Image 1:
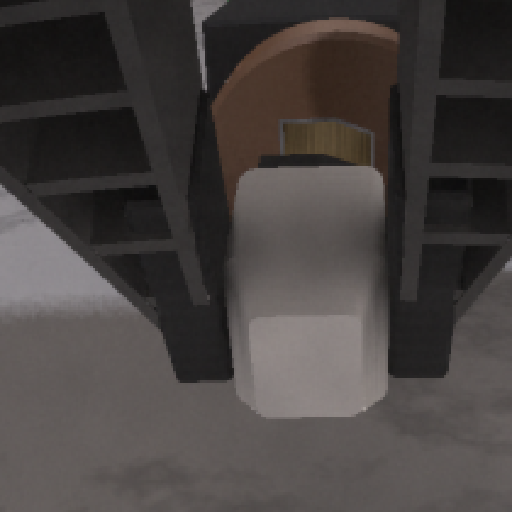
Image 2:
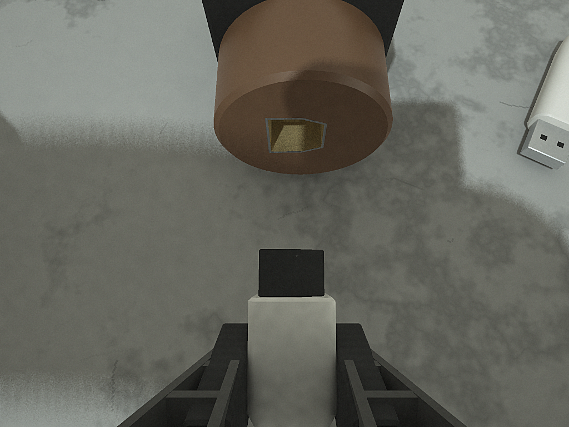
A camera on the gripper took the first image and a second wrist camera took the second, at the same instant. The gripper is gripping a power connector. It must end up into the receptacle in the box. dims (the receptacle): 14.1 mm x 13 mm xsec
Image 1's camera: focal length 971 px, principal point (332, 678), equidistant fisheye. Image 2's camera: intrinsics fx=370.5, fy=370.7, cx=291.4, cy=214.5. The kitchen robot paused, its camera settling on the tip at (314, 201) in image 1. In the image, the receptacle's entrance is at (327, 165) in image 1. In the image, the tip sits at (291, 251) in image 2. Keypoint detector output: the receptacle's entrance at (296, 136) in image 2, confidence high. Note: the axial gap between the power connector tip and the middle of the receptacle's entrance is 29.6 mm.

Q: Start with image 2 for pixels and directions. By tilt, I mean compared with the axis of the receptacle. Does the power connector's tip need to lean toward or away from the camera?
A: It needs to lean away from the camera.
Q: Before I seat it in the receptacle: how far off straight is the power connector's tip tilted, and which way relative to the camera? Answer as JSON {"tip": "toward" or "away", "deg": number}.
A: {"tip": "toward", "deg": 12}
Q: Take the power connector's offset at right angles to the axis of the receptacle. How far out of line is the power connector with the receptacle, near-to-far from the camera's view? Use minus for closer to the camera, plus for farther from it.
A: -3 mm
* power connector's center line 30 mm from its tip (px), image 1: (308, 340)
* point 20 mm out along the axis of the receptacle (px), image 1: (326, 201)
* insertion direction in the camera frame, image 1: [0.00, -0.70, 0.71]
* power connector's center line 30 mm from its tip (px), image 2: (291, 404)
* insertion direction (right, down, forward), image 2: [-0.01, -0.94, 0.35]
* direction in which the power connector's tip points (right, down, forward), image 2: [0.00, -0.99, 0.15]
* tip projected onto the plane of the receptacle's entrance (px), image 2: (290, 129)
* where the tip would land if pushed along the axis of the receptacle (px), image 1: (319, 148)
